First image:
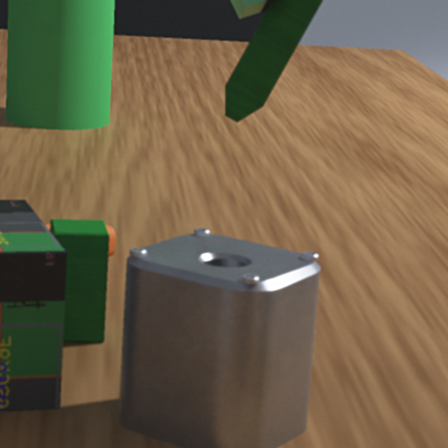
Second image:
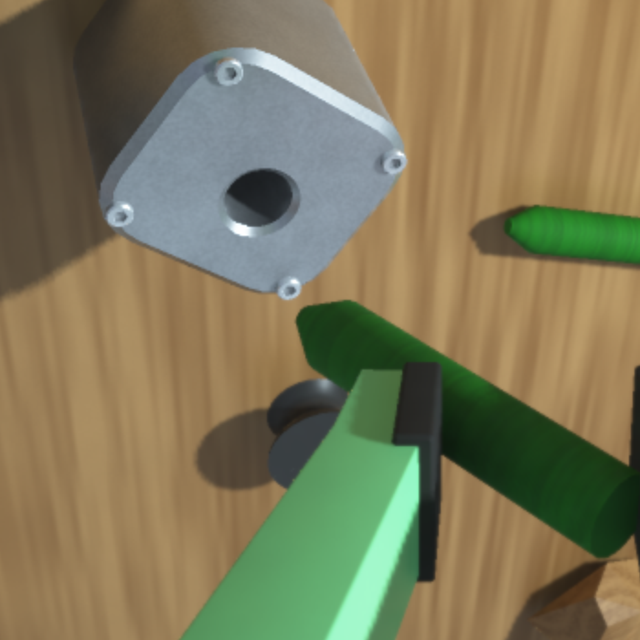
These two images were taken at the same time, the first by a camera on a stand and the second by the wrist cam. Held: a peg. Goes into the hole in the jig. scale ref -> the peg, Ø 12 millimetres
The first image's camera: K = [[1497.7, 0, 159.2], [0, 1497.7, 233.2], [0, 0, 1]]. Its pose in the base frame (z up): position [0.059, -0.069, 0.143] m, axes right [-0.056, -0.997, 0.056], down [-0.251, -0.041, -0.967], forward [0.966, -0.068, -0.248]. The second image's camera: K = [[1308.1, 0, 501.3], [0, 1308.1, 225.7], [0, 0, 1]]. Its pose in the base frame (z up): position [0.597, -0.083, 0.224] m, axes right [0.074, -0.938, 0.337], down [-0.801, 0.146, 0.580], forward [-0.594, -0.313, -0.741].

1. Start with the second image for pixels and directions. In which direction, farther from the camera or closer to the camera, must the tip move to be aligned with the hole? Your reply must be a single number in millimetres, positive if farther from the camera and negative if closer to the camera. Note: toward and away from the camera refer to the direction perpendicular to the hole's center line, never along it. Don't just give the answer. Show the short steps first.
The second image: tip at (305, 317), hole at (259, 202)
The first image: tip at (231, 119), hole at (225, 260)
Let g be the gap along the axis, d the offset away from the second image's camera, and s the offset to the right in the second image
s ≈ 0.8 mm
In the second image it looks 18.9 mm out along the axis: 0.6 g + 0.8 d = 18.9
In the first image it looks 38.8 mm out along the axis: 0.96 g - 0.25 d + 0.09 s = 38.8
Solving: g = 38.9 mm, d = -5.5 mm
So: +5.5
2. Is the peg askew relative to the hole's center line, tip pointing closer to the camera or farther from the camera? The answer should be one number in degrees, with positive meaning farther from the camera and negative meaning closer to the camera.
0
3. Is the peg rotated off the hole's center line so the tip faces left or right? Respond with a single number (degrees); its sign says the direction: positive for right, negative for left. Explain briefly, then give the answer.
Tip at (305, 317)
50 mm back along its center line: (547, 469)
If it were straight, that would be at (395, 567)
The difference has a component of 178.0 px right
At about 7.76 px/mm, that's 178.0 / 7.76 = 22.9 mm
Its back end leans asin(22.9 / 50) = 27° that way, so its tip points left
So: -27
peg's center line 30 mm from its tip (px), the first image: (285, 23)
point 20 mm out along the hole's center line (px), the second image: (283, 270)
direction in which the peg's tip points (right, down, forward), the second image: [-0.73, -0.36, 0.58]
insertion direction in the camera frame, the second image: [-0.34, -0.58, 0.74]
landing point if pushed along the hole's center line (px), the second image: (255, 178)
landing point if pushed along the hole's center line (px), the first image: (221, 254)
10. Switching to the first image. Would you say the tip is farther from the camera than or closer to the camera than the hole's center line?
farther
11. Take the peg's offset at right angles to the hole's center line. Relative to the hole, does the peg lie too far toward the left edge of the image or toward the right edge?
It lies too far toward the left edge.
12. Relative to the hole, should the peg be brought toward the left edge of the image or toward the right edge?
It should be brought toward the right edge.
